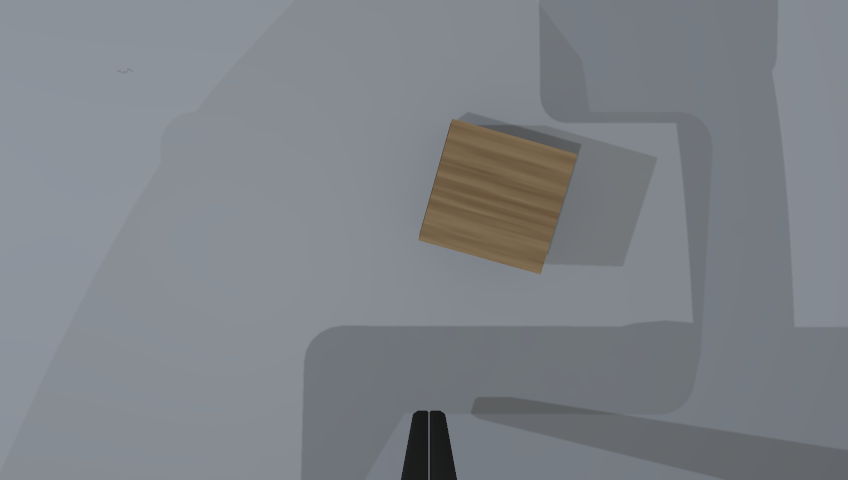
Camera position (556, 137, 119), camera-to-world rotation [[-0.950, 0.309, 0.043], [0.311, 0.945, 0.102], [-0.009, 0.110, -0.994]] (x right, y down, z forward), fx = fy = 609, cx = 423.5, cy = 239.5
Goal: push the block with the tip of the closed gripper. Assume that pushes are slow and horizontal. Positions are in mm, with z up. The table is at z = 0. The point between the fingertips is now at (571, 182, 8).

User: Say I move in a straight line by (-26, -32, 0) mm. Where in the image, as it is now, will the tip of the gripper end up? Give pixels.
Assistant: (510, 215)

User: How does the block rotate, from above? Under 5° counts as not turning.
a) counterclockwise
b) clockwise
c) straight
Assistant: a
